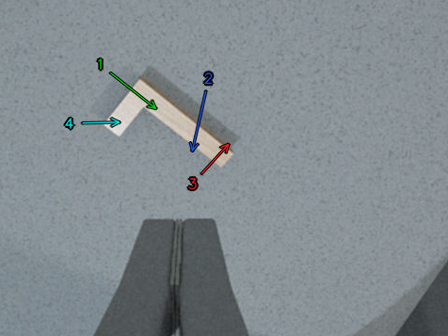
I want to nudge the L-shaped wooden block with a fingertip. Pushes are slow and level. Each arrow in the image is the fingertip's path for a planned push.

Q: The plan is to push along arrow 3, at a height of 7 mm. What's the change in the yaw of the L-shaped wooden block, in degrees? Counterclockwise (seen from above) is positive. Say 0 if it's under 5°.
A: 21
